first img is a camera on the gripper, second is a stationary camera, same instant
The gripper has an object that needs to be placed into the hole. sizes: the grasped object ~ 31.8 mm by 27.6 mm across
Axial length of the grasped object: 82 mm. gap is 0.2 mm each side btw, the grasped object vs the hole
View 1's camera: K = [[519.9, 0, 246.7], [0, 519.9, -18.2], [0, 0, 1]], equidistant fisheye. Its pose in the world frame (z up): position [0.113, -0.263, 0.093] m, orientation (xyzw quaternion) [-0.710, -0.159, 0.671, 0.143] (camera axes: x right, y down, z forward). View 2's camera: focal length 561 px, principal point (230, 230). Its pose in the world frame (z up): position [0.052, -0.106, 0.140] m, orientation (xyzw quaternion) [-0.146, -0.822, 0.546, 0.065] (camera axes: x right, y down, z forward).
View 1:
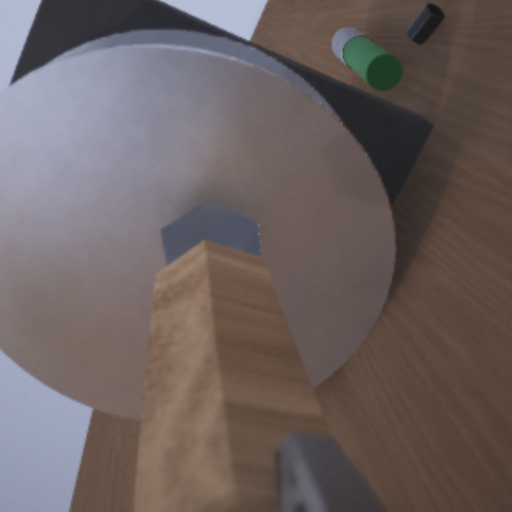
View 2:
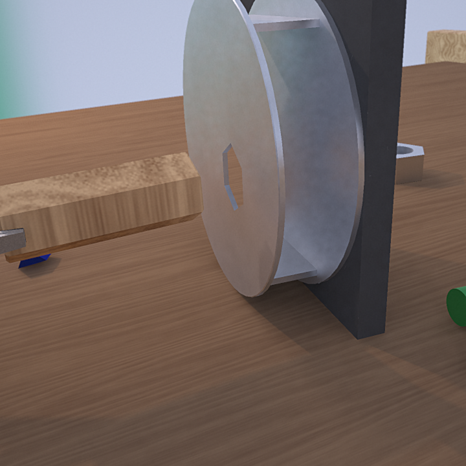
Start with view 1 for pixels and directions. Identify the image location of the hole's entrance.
(212, 249)

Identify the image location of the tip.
(214, 291)

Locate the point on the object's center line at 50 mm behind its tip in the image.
(232, 417)

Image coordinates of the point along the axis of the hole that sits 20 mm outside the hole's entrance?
(211, 288)

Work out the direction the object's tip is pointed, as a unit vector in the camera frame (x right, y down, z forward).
[-0.11, 0.09, 0.99]

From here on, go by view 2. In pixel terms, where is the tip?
(191, 186)

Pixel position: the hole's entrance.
(232, 177)

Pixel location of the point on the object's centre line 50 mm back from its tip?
(79, 209)

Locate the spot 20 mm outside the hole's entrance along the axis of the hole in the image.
(189, 184)

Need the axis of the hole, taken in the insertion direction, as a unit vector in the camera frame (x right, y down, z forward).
[0.95, -0.17, 0.27]

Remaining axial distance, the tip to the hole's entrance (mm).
19 mm

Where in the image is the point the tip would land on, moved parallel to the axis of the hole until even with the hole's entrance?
(232, 180)

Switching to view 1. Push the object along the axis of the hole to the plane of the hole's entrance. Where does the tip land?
(215, 253)

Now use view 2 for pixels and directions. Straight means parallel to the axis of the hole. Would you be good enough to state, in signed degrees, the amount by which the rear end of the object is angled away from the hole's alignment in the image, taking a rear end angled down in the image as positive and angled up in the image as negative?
+3°

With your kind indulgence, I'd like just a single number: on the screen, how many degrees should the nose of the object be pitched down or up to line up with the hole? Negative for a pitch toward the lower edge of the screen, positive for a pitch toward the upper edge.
-3°

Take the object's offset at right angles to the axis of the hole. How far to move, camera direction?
1 mm toward the camera.

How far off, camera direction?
1 mm too far from the camera.

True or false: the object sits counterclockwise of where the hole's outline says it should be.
True.

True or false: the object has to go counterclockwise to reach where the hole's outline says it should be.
False.

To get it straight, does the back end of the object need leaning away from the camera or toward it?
Away from the camera

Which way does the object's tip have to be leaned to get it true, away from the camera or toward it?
Toward
